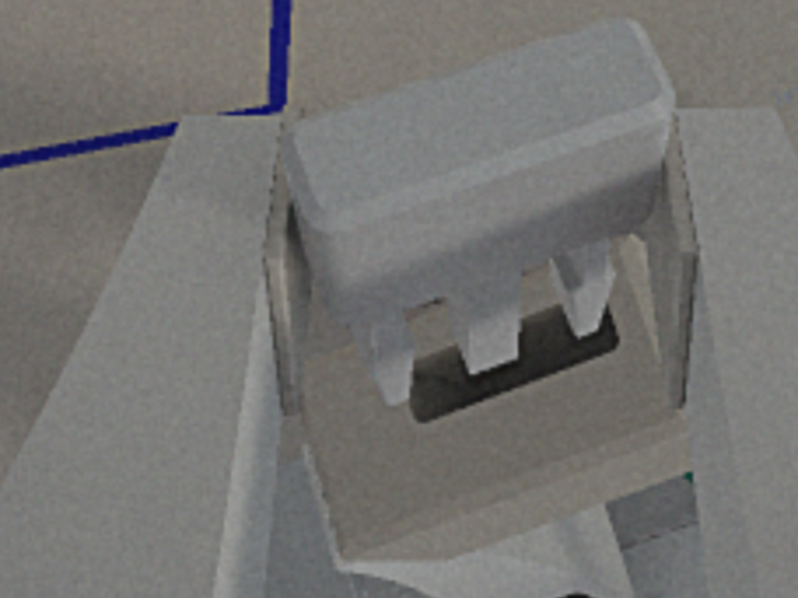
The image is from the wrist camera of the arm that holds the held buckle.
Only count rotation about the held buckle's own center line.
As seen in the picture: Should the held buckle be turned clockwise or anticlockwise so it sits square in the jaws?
clockwise
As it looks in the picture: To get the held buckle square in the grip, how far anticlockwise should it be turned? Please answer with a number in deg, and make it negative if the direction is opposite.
-20
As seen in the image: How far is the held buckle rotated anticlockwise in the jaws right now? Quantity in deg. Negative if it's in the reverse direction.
20
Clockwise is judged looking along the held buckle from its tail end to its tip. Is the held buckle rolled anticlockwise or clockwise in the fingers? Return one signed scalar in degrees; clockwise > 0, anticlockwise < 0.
-20
